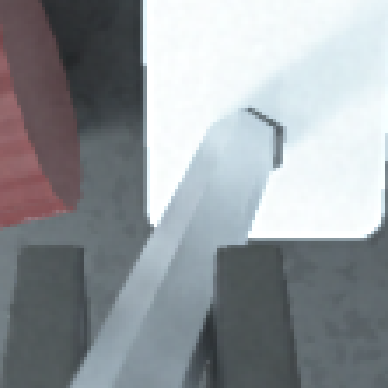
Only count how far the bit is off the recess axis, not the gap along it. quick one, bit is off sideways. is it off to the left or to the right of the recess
to the left

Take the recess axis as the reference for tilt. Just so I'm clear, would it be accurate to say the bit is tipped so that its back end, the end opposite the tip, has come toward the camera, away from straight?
Yes

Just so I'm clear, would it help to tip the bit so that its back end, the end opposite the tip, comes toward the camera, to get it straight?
No

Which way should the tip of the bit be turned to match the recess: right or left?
Left

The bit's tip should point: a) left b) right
a

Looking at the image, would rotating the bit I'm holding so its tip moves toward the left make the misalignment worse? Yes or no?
No
